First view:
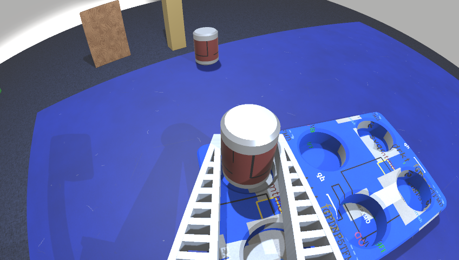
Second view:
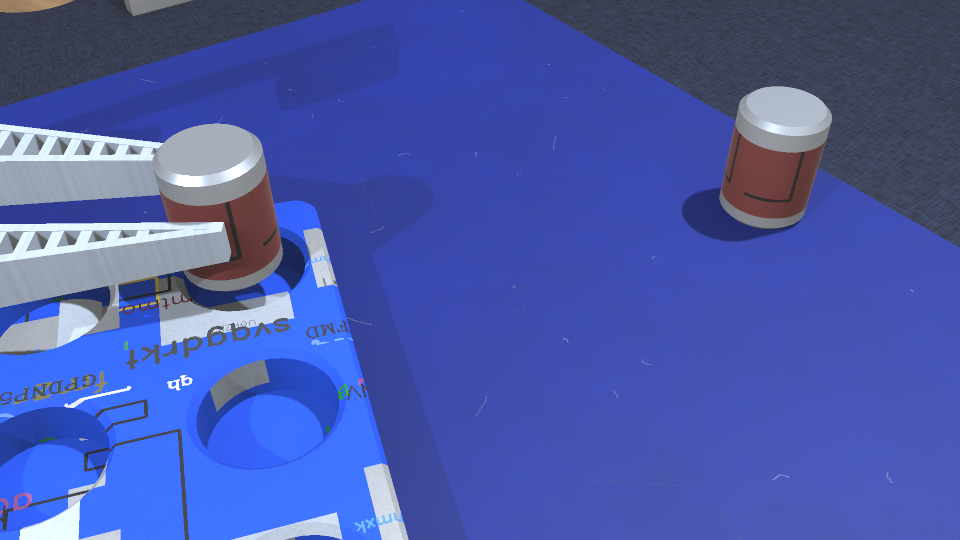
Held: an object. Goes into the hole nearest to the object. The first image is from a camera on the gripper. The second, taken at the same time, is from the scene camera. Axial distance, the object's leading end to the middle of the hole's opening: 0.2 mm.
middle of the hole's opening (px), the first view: (247, 166)
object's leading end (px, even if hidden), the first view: (246, 169)
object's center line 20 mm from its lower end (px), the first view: (248, 148)
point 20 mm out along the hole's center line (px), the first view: (249, 144)
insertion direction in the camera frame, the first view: [0.00, 0.71, 0.71]
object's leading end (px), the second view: (234, 262)
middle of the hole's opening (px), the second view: (243, 265)
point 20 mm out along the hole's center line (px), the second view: (231, 212)
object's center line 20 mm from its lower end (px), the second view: (221, 209)
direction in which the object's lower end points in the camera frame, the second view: [0.00, 0.75, 0.66]
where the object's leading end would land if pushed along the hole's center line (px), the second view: (234, 263)
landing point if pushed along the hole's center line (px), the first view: (246, 169)
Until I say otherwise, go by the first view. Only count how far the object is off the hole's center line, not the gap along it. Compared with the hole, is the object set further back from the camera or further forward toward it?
Further forward
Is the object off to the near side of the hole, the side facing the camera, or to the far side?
near
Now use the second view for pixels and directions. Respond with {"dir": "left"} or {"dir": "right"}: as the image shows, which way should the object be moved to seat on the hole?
{"dir": "right"}
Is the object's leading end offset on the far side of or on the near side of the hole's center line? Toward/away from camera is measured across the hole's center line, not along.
far side
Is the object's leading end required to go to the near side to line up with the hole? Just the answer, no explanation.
yes
